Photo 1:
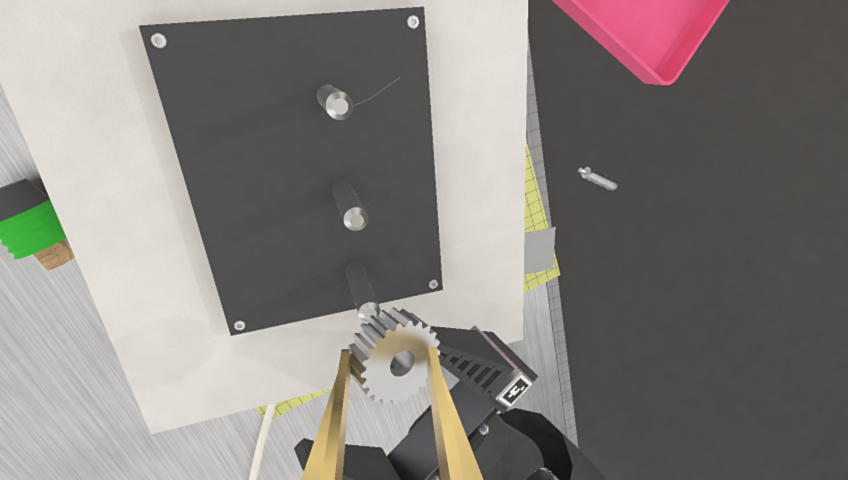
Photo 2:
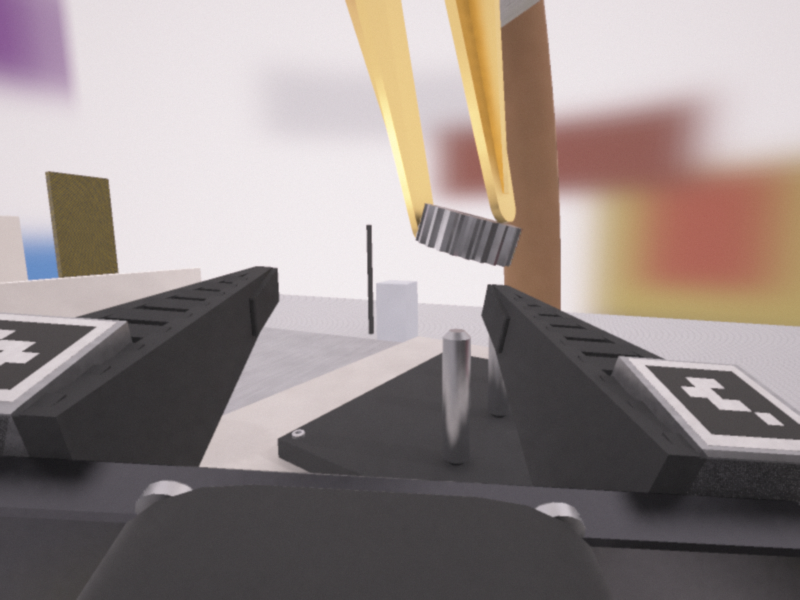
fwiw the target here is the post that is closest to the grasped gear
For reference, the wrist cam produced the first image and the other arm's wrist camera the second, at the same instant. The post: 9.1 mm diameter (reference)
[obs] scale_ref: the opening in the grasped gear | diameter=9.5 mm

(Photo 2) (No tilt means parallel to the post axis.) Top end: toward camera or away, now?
toward
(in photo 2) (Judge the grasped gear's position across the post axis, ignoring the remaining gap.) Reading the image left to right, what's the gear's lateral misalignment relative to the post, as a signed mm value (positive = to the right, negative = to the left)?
+1 mm
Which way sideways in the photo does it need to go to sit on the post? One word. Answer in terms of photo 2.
left
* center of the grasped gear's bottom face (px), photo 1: (386, 347)
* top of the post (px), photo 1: (370, 314)
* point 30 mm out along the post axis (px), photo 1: (386, 359)
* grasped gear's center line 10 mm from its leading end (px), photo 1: (400, 361)
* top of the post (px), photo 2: (456, 330)
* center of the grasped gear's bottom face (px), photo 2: (462, 251)
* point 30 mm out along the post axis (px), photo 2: (457, 235)
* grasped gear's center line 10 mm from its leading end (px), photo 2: (471, 220)
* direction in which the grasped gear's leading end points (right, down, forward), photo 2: [-0.24, 0.94, 0.26]
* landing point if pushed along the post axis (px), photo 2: (461, 330)
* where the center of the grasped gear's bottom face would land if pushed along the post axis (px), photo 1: (372, 312)
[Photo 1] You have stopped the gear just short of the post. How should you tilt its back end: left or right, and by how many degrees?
Left, 16.7°
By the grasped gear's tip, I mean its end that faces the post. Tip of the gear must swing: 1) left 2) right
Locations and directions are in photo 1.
2
